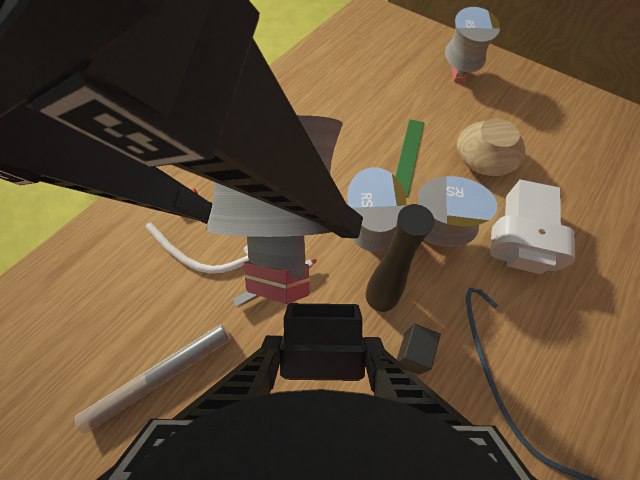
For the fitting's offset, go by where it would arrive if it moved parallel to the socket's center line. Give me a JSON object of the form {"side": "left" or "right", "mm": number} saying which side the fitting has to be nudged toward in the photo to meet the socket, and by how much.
{"side": "right", "mm": 17.6}
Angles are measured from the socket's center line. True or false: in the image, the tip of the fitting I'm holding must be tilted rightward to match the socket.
False
